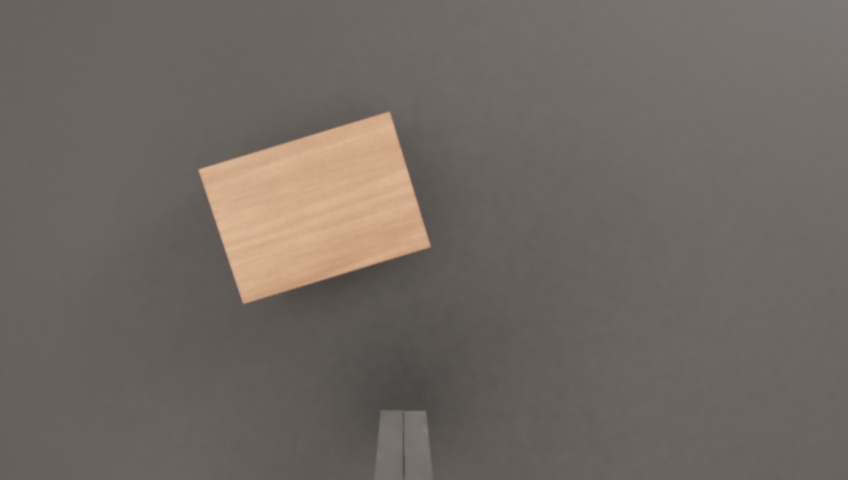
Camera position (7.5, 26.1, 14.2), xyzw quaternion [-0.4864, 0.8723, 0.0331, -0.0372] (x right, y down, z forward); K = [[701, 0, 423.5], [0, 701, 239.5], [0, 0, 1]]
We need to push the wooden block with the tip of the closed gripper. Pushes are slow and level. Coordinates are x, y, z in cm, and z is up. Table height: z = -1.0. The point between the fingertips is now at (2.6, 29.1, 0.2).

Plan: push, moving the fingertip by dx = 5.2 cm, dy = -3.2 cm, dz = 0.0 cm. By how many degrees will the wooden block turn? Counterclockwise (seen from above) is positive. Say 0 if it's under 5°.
53

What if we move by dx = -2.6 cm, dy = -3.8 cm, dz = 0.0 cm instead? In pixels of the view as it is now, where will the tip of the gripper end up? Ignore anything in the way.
(621, 461)

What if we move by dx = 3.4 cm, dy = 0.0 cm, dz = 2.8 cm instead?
(291, 350)

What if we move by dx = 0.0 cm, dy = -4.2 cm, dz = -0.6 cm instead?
(569, 341)

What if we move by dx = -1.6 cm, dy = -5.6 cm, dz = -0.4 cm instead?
(662, 369)
